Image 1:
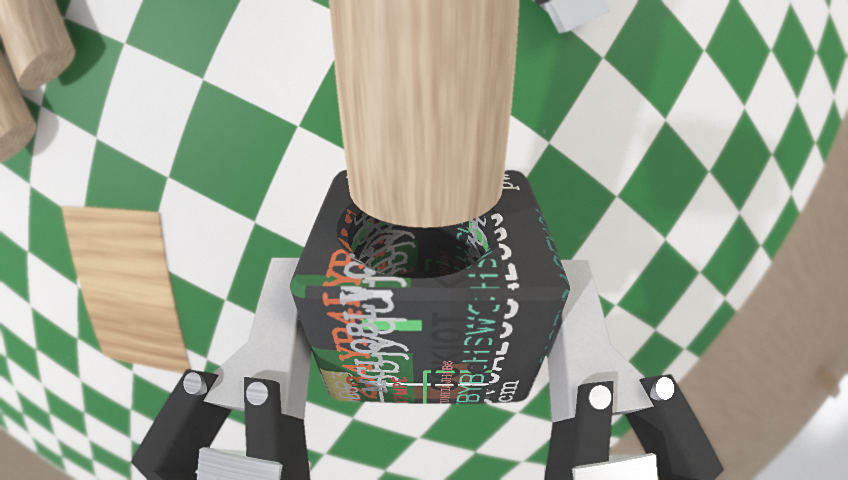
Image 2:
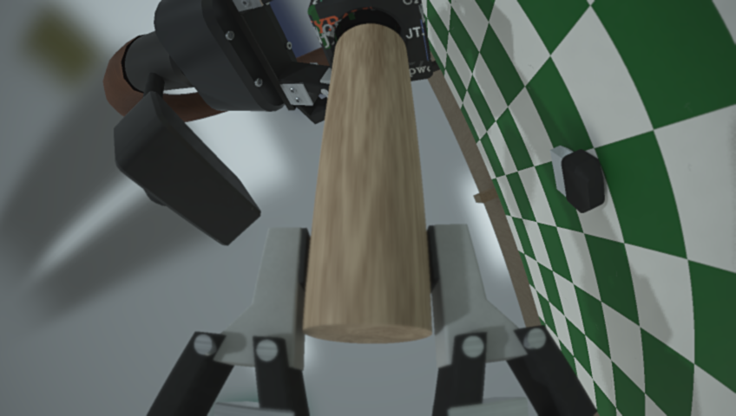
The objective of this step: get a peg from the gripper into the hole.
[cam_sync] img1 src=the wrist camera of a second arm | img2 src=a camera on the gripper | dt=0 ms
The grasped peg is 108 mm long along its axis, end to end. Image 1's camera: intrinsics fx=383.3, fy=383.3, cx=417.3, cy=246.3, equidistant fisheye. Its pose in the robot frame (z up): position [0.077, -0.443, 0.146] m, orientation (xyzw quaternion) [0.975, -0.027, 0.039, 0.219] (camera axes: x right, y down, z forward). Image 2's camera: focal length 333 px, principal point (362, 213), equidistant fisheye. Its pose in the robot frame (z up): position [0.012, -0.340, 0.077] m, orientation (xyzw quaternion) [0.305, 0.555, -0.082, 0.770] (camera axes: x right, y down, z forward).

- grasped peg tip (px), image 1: (425, 181)
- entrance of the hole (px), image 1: (419, 221)
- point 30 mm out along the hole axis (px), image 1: (416, 76)
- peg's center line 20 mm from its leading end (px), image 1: (424, 80)
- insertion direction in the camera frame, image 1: [0.02, 0.78, 0.63]
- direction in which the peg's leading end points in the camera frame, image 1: [0.02, 0.77, 0.64]
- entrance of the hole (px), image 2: (368, 41)
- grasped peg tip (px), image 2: (370, 54)
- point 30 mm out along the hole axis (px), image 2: (369, 81)
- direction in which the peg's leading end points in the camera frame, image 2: [0.02, -0.87, 0.50]
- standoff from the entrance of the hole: 9.1 mm
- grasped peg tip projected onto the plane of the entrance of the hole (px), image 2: (370, 43)
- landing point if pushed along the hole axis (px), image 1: (425, 220)
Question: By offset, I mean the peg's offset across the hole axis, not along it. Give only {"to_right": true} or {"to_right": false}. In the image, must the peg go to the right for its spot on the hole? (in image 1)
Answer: {"to_right": false}
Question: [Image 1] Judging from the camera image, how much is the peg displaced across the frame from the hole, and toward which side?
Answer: 1.4 mm toward the right
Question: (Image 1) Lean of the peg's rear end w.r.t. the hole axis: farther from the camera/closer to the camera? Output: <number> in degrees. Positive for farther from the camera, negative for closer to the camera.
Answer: -1.0
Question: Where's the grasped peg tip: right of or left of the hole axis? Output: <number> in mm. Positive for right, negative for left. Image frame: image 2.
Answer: 0.8
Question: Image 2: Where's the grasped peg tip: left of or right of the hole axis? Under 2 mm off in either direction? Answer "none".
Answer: none
